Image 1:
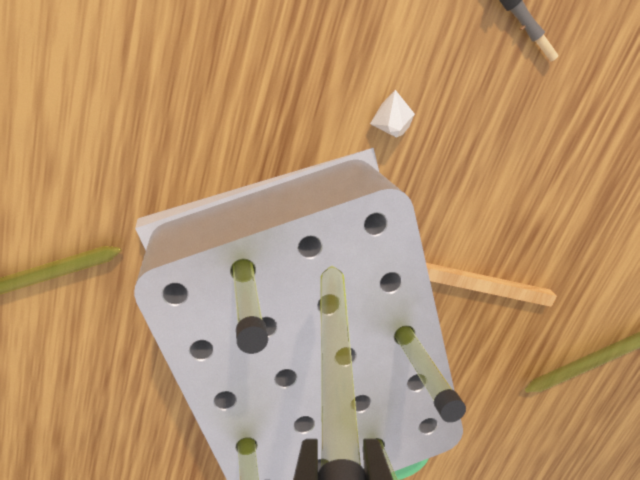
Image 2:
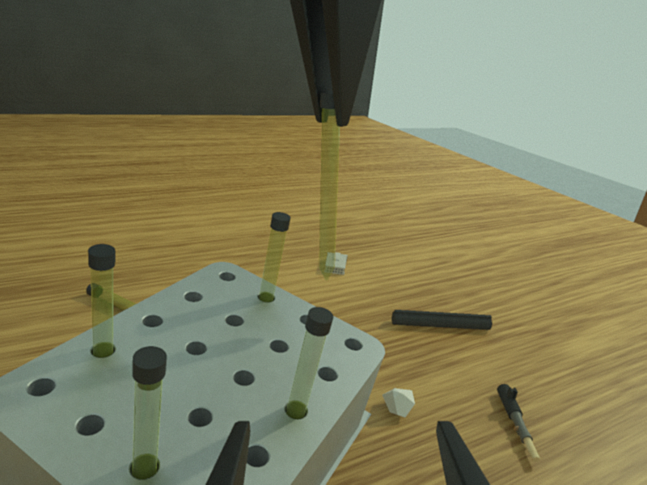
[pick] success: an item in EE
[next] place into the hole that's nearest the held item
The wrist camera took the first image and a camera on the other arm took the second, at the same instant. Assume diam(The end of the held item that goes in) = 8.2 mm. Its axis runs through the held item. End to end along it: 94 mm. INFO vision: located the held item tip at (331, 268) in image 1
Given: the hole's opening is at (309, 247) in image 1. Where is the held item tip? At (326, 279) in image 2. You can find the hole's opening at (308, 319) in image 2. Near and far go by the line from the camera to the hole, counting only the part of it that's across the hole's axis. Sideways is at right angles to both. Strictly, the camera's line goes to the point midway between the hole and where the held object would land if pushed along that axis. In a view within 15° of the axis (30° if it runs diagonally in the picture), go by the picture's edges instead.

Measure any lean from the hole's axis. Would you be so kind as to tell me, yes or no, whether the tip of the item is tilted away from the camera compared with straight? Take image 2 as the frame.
No
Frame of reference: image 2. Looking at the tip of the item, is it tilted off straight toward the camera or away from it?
Toward
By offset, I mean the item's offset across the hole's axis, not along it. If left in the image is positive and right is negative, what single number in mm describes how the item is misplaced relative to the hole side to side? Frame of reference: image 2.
-4.3 mm
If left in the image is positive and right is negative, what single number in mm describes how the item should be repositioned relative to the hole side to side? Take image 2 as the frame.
+4.3 mm
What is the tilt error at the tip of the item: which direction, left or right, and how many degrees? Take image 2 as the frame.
Right, 11°
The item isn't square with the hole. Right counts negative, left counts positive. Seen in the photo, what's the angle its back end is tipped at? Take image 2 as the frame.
11°
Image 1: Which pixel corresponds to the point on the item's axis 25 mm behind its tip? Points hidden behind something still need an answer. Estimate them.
(333, 307)
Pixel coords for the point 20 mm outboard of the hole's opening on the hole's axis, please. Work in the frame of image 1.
(319, 267)
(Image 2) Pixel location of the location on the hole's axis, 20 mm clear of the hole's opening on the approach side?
(315, 289)
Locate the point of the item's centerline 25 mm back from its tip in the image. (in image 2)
(327, 235)
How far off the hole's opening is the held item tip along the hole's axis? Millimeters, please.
27.9 mm
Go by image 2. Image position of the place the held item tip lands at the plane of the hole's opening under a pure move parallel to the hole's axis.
(315, 320)
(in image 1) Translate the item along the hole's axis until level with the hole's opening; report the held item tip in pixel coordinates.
(317, 239)
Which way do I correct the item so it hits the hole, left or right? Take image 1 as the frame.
left
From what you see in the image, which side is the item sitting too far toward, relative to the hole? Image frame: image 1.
The right
